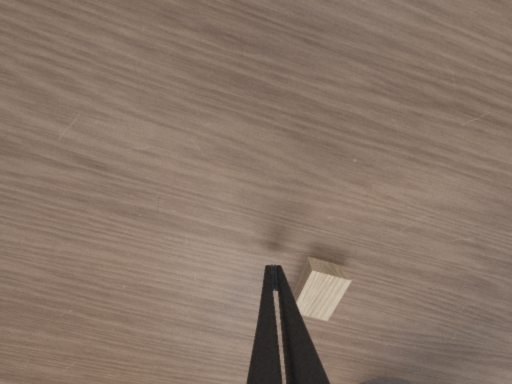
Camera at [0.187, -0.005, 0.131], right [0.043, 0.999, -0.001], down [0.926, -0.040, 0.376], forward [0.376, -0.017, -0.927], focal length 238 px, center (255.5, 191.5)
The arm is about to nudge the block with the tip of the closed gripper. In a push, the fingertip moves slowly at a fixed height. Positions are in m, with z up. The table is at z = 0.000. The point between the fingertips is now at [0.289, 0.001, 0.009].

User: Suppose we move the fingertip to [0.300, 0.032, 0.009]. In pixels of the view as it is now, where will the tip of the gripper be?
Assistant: [321, 279]

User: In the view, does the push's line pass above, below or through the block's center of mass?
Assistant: Above it

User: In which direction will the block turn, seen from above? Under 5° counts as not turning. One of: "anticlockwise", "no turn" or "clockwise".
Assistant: clockwise

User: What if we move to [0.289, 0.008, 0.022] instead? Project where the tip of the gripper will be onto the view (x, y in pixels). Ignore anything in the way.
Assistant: [286, 282]
